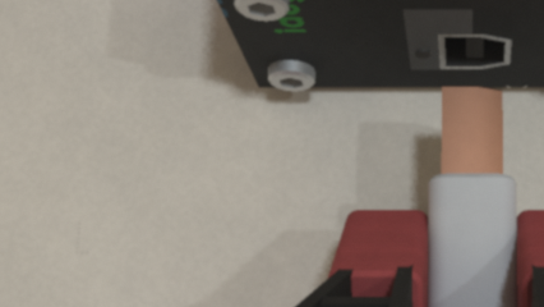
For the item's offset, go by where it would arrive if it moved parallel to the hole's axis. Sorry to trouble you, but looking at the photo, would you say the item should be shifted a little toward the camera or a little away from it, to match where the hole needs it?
away
